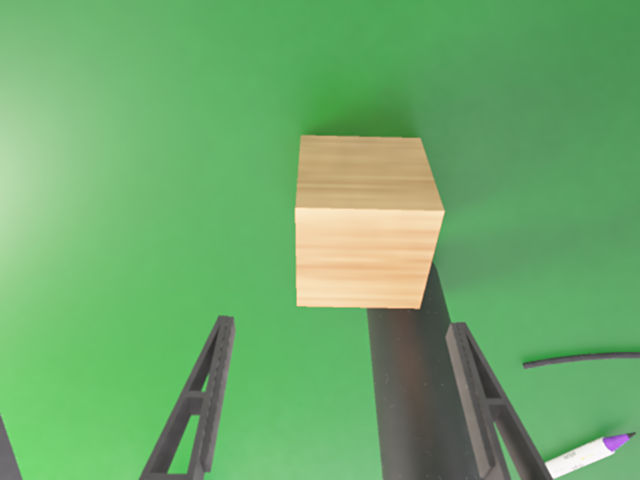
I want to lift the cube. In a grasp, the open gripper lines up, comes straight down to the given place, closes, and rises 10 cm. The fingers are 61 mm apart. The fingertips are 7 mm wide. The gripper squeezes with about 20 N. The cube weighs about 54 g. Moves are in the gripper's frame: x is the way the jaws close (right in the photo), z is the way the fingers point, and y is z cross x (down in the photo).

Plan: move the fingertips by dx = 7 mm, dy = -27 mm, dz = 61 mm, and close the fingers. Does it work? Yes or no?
No
